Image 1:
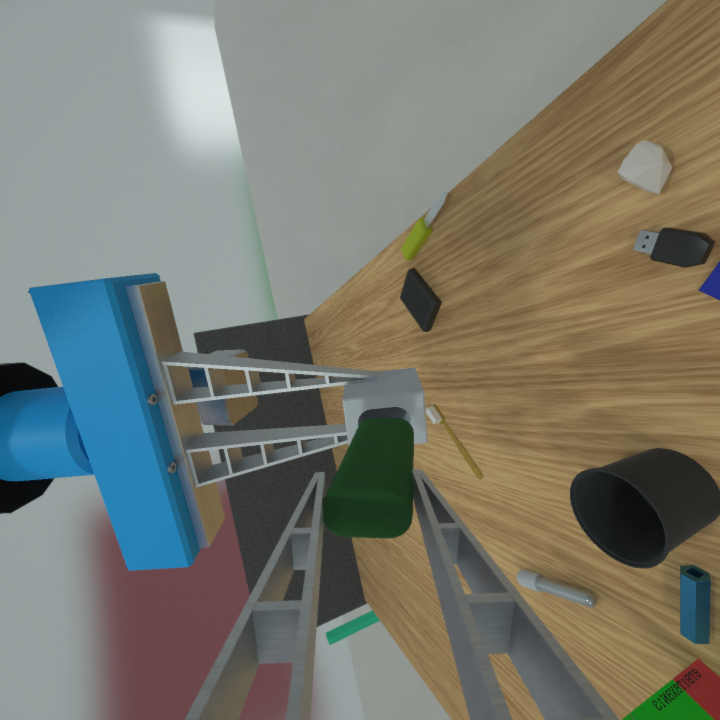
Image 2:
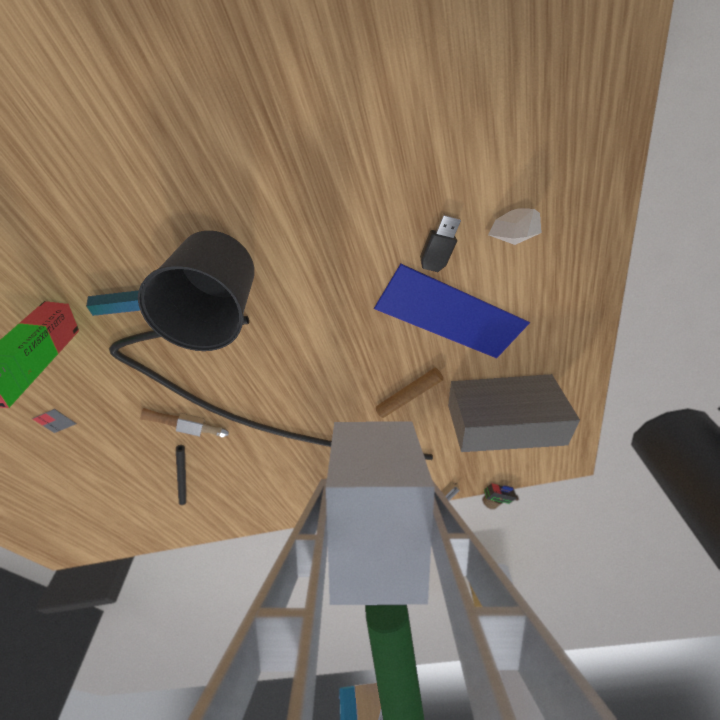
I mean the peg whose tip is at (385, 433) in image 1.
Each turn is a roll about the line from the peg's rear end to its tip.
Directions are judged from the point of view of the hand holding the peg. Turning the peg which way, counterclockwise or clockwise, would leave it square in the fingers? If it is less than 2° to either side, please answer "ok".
clockwise
